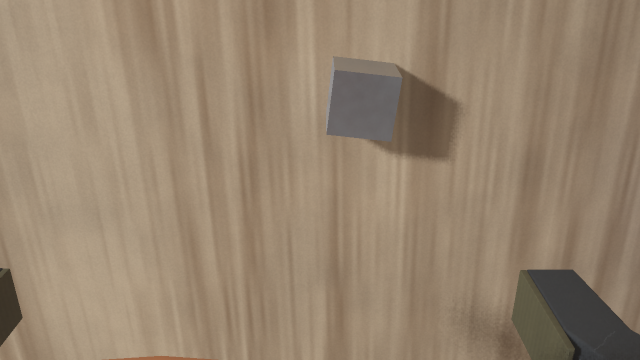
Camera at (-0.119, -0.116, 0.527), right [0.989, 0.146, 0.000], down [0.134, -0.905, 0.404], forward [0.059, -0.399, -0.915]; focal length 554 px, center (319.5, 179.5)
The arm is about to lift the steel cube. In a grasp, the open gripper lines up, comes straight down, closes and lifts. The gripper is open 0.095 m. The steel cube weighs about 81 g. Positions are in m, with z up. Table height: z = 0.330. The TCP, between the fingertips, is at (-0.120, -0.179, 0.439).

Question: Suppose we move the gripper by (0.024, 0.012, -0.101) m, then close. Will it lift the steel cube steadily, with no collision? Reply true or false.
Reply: true
